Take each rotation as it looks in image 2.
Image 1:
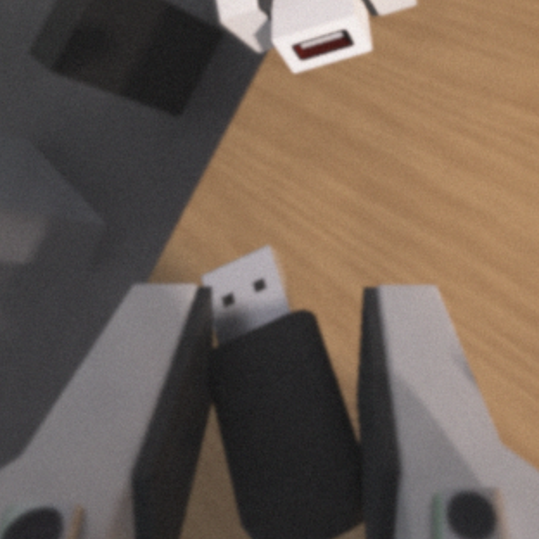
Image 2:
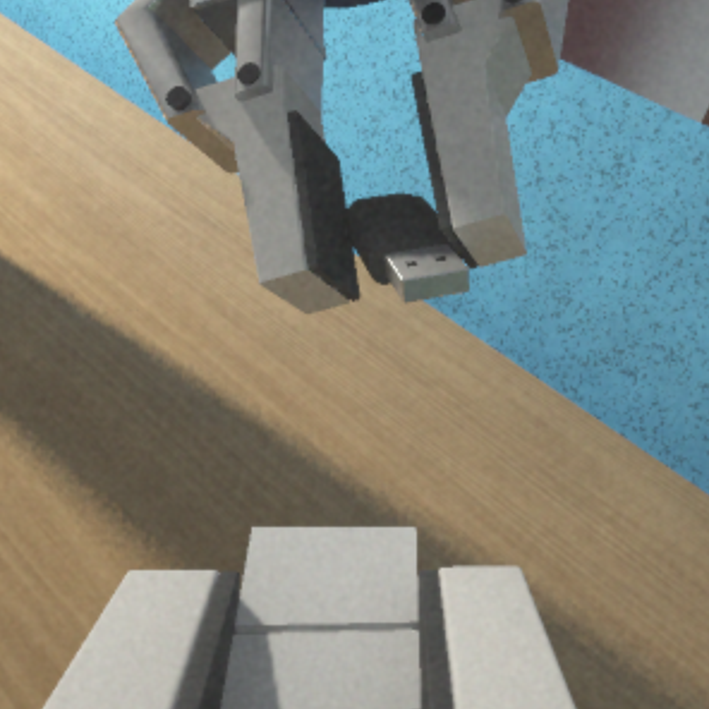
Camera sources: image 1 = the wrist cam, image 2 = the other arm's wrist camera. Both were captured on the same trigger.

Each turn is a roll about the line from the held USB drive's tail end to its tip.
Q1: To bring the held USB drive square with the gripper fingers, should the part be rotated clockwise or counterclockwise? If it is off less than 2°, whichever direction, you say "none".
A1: counterclockwise
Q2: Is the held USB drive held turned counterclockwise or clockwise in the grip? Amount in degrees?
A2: clockwise, 17°
